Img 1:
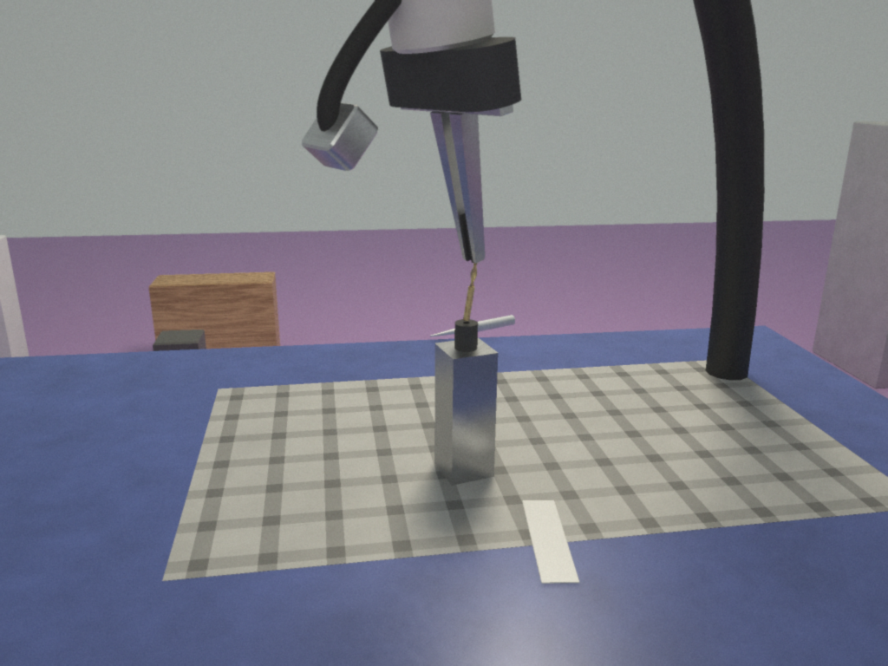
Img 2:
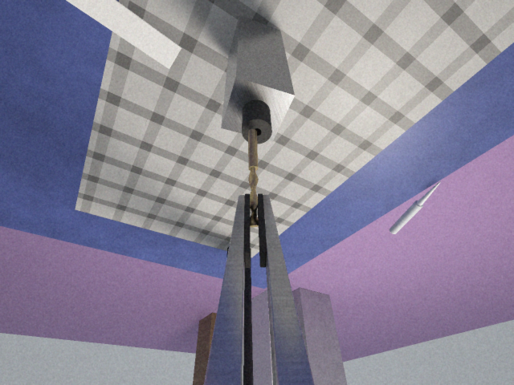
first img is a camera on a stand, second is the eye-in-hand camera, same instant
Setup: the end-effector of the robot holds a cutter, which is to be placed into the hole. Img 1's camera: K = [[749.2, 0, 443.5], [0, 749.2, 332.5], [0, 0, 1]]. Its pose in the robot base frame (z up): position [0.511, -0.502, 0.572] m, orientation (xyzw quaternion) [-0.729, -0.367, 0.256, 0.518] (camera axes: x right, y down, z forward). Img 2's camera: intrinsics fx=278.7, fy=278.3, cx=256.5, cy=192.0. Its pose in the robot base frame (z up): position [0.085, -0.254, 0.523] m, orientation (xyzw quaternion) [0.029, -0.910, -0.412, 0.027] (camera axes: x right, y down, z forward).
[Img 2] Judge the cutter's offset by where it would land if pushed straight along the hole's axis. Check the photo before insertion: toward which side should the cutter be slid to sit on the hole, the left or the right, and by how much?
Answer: The right, 2.7 mm
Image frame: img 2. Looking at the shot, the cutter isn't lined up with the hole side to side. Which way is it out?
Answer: Left
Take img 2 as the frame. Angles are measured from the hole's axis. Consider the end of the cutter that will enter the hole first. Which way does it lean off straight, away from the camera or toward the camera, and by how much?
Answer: Toward the camera, 11°
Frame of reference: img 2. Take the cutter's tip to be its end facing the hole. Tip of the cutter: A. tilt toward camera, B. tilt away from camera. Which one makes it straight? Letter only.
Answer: B
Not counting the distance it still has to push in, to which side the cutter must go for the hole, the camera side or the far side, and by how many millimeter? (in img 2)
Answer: To the far side, 2.9 mm.
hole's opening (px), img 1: (466, 322)
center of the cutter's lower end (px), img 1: (466, 320)
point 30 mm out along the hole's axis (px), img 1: (467, 286)
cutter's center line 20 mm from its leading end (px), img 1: (470, 295)
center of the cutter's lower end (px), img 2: (252, 131)
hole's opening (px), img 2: (256, 132)
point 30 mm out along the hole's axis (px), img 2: (258, 166)
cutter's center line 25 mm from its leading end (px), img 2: (253, 165)
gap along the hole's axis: 3.0 mm
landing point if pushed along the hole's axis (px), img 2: (252, 128)
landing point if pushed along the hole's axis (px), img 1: (466, 324)
